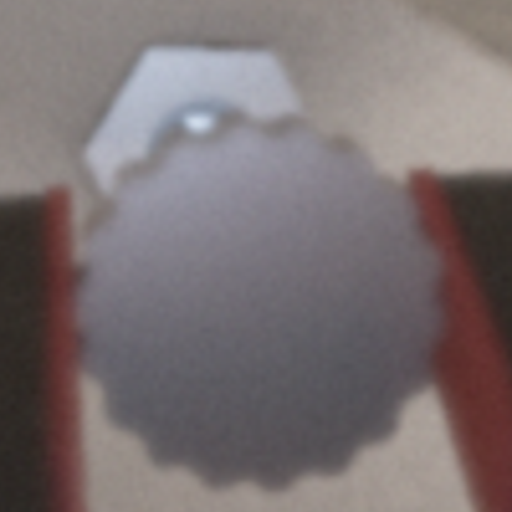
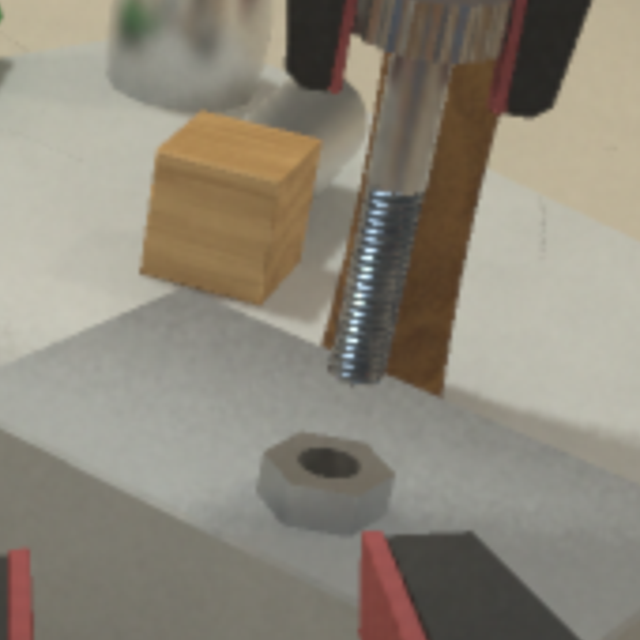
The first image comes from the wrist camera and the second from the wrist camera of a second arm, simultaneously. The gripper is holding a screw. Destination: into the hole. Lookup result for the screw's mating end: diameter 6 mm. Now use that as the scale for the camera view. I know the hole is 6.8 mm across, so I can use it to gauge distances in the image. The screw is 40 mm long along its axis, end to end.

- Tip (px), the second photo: [356, 374]
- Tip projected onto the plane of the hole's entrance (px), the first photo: [191, 145]
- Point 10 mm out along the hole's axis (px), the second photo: [346, 377]
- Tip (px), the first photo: [202, 171]
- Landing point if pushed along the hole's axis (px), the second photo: [336, 467]

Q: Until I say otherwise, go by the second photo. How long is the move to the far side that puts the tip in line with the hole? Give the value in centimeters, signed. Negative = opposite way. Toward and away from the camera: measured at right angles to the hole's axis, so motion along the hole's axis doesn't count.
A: 0.06
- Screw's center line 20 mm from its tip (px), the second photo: [395, 187]

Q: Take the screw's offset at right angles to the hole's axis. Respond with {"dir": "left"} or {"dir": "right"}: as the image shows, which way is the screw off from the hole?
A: {"dir": "right"}

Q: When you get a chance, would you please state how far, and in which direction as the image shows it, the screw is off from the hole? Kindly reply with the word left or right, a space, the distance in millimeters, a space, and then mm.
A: right 0.9 mm
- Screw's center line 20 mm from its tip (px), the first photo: [226, 231]
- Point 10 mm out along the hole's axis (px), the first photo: [216, 181]
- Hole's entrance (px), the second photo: [329, 463]
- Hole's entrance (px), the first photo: [205, 156]
